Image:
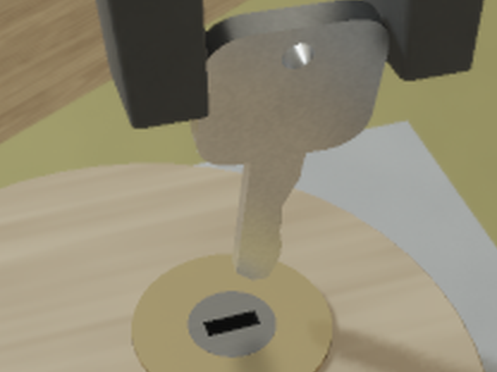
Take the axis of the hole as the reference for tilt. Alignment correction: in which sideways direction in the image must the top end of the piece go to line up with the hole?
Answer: Left
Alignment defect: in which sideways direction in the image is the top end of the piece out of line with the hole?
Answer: Right
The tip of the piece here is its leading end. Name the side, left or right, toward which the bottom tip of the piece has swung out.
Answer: left
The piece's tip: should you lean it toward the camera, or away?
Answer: toward
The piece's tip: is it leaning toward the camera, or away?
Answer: away
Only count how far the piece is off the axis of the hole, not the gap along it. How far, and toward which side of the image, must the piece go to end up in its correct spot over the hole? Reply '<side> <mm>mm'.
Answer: left 4.0mm
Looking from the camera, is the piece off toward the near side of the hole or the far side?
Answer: Far side
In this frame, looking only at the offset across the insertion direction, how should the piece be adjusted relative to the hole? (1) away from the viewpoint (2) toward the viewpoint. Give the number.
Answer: 2
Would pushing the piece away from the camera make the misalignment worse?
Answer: Yes
